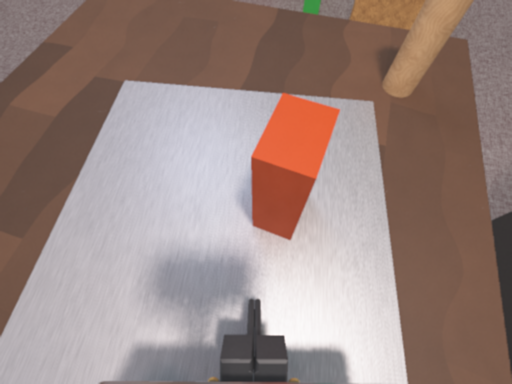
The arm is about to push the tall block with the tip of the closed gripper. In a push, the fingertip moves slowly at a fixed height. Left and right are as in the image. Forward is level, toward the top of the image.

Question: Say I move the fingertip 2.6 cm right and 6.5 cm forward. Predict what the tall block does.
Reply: It slides, and turns counterclockwise by about 15° (seen from above).

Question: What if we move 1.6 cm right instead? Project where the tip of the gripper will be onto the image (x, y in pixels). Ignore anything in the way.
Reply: (279, 314)
